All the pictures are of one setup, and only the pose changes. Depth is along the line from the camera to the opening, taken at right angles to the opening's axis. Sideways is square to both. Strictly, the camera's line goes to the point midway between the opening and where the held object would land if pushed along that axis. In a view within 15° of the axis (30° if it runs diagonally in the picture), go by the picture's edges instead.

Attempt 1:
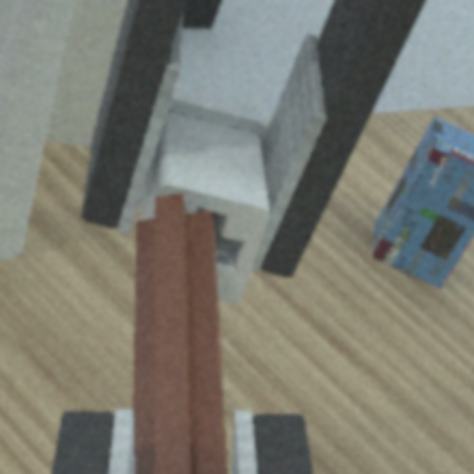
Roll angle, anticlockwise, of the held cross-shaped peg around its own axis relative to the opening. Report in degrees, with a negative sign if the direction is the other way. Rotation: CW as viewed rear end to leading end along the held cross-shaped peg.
24
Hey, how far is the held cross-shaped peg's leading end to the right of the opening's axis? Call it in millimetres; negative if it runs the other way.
-3.7
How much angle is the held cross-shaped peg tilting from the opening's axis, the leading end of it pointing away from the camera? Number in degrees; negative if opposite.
-8
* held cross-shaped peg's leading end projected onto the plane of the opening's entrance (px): (175,223)

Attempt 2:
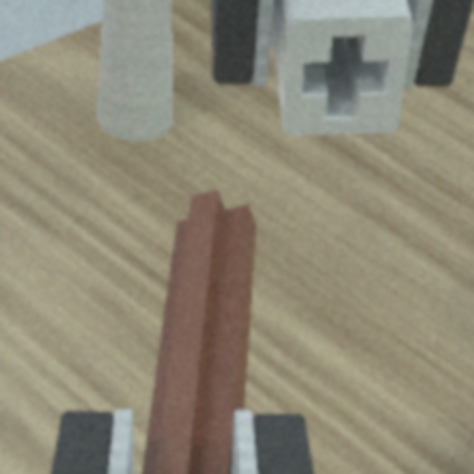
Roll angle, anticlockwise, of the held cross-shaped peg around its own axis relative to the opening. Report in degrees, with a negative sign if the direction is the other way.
18
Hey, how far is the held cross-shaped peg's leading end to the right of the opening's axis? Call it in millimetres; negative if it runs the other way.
-19.2
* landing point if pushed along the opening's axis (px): (215,187)

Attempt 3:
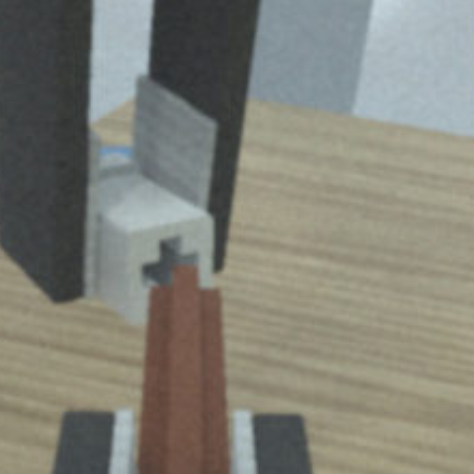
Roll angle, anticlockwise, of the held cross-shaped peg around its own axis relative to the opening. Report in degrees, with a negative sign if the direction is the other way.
-2
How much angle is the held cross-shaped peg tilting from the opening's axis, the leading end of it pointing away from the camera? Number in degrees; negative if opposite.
25
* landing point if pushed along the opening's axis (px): (135,265)

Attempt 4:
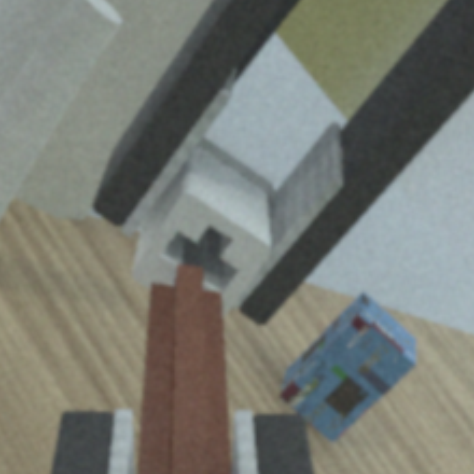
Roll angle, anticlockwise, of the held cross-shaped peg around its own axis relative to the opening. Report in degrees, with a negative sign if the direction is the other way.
24
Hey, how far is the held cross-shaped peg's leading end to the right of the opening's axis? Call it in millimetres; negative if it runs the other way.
-1.9
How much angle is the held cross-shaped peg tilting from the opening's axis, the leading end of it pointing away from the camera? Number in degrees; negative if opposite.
-1
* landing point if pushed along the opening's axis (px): (186,283)

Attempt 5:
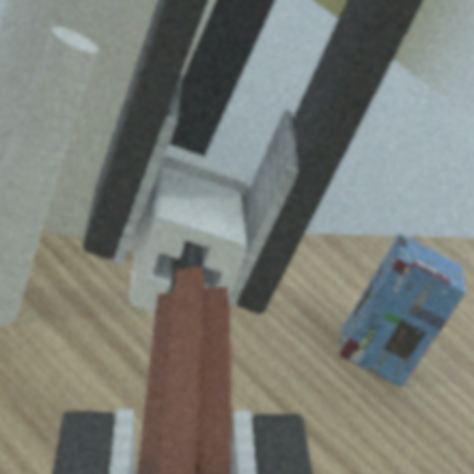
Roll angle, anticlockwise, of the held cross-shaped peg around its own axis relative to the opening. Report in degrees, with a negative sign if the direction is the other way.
26
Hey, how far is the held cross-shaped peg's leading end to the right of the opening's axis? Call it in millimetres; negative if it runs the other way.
1.1
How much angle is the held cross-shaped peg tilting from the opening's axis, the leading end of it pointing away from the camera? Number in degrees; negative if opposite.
1
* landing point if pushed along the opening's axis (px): (193,253)

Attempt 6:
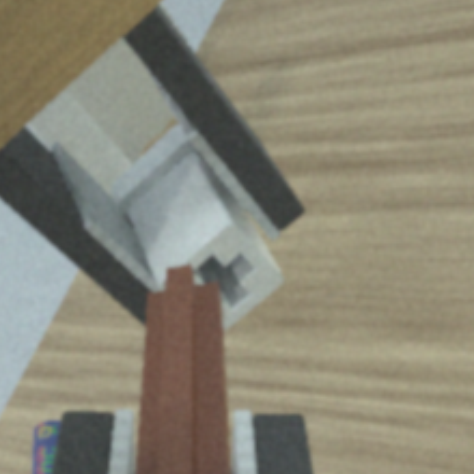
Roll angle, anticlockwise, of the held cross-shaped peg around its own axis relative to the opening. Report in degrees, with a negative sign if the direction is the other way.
-30
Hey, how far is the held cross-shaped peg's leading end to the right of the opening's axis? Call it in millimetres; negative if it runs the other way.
-6.3
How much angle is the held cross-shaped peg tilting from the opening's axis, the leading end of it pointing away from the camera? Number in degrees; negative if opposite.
14
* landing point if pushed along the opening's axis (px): (163,250)

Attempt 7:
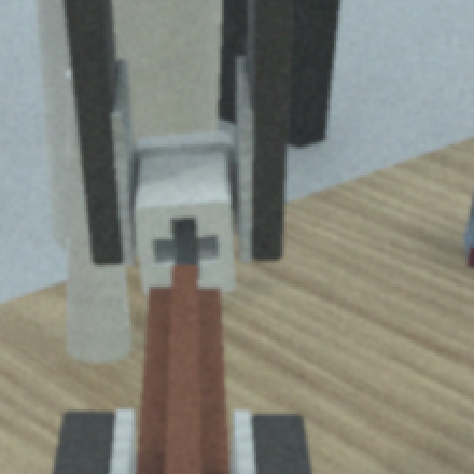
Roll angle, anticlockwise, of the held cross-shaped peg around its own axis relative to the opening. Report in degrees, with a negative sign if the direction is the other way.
-5
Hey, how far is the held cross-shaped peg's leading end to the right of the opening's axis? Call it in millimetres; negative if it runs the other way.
-0.1
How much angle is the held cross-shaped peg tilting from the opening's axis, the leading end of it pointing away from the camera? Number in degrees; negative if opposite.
0
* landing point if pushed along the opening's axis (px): (185,236)

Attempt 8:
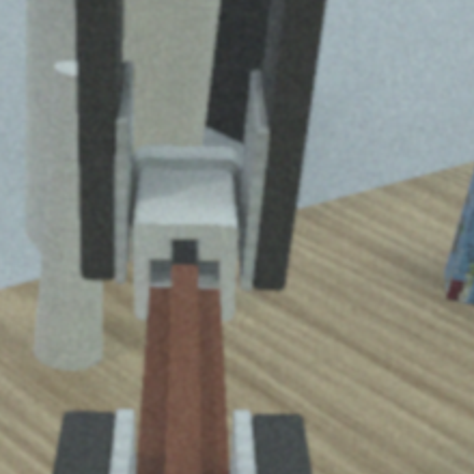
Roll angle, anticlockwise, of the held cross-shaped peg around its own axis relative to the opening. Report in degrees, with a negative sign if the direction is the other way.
0
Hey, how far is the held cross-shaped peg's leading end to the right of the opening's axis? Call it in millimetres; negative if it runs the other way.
0.0
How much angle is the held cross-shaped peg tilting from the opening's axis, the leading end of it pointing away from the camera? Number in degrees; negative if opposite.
0
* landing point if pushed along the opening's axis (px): (184,273)
